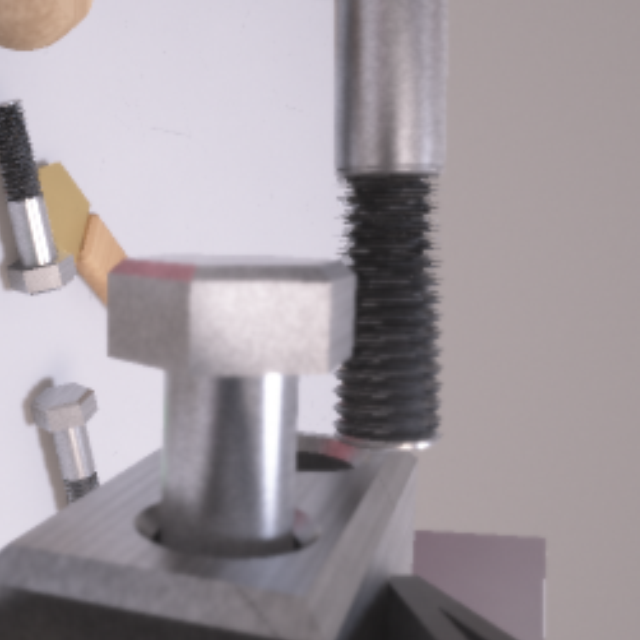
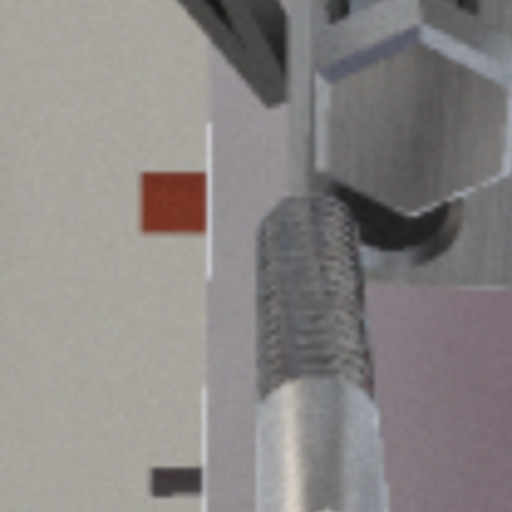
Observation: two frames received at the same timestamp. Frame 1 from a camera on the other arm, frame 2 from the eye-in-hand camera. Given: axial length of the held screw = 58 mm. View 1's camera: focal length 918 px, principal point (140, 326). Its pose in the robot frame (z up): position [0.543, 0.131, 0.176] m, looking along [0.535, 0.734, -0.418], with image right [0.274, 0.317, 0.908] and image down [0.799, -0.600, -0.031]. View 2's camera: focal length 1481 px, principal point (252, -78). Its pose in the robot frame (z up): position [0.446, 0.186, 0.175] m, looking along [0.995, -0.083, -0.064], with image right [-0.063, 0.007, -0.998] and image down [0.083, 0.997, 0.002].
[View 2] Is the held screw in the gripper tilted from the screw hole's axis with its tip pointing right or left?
left

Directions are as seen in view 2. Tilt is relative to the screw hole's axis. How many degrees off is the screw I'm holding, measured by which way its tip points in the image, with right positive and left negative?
-2°

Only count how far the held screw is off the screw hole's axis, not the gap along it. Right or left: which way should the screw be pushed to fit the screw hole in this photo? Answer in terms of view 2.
It should be pushed to the right.

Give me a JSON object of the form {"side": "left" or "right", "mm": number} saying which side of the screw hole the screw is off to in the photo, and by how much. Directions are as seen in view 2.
{"side": "left", "mm": 9.8}
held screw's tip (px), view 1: (386, 438)
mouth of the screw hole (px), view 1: (297, 452)
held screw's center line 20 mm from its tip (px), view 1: (388, 259)
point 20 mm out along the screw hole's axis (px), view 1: (303, 278)
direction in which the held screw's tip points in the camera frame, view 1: [0.02, 0.99, 0.11]
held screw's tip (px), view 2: (307, 231)
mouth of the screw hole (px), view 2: (392, 213)
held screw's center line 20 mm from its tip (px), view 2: (313, 354)
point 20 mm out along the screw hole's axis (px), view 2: (401, 332)
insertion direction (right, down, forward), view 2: [0.04, -0.43, 0.90]
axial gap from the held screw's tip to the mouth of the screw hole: 2.4 mm
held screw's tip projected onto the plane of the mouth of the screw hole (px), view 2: (307, 218)
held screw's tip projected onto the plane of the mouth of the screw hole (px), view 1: (385, 459)
